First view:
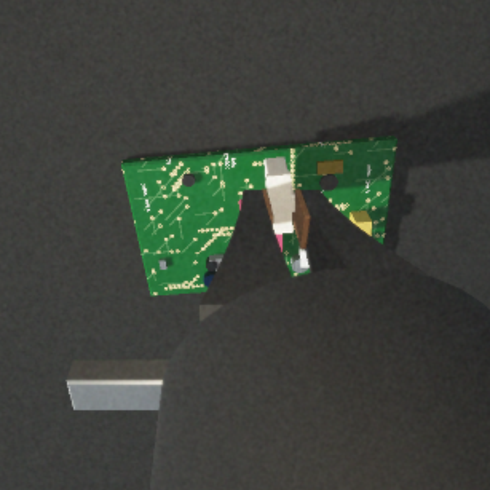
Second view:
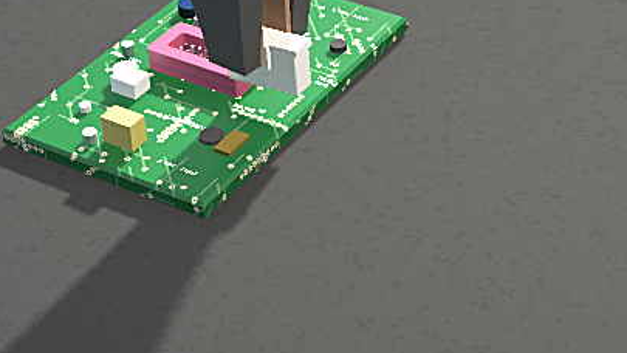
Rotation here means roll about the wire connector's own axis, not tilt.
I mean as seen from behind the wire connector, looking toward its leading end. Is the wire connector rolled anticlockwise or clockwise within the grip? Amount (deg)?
anticlockwise, 7.4 deg
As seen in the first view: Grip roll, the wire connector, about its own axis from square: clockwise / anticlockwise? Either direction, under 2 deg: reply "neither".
anticlockwise
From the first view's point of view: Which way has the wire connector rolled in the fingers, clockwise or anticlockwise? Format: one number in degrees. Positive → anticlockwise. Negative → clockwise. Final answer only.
7.4
